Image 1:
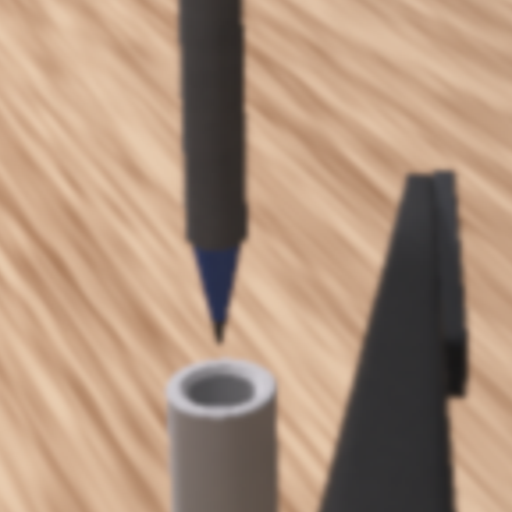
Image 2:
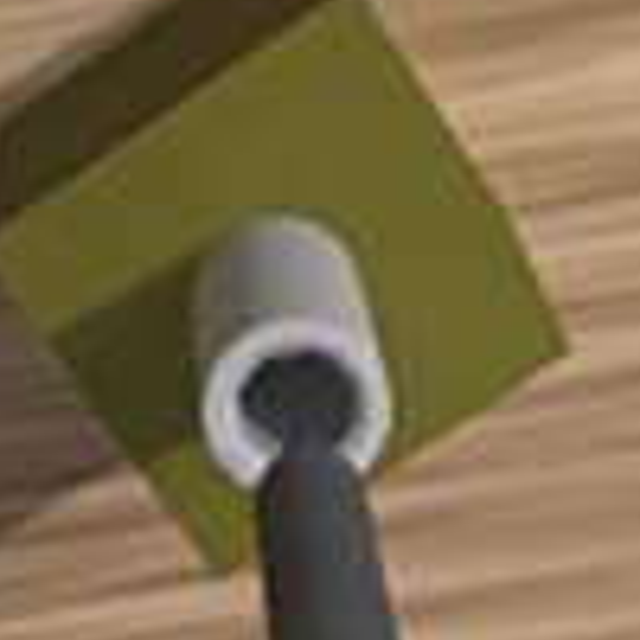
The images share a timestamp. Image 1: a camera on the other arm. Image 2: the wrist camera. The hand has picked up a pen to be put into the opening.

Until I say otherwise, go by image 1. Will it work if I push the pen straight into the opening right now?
Yes. It's lined up and straight, so slide it straight in.
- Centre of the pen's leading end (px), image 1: (219, 343)
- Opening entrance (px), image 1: (221, 386)
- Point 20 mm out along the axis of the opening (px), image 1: (217, 279)
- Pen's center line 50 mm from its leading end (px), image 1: (212, 63)
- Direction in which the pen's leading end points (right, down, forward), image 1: [0.00, 0.93, 0.36]
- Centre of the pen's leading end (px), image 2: (298, 435)
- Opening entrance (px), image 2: (295, 412)
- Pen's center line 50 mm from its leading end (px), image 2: (329, 619)
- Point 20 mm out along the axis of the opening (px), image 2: (306, 474)
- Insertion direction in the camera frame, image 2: [0.00, -0.39, 0.92]
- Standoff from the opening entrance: 8 mm
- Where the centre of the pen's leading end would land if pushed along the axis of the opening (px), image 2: (294, 411)
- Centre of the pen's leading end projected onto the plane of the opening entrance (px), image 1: (221, 386)
